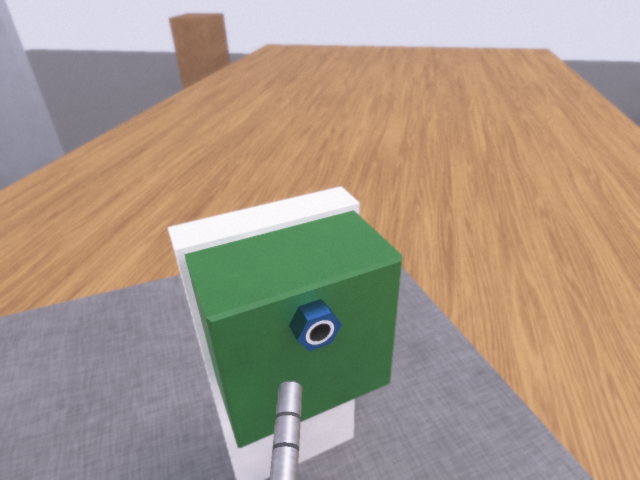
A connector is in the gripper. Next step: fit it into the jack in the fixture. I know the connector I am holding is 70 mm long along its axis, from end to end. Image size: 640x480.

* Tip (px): (290, 384)
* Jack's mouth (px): (320, 332)
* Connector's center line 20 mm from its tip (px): (284, 463)
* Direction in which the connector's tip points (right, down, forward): [0.00, -0.66, 0.75]
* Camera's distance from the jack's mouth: 12.4 cm
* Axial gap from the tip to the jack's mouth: 8.4 mm

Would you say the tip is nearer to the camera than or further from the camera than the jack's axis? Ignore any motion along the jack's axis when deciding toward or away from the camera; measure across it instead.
Further

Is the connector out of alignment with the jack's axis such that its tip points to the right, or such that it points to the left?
Right

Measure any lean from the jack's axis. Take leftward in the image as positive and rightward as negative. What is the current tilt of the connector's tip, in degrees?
-27°
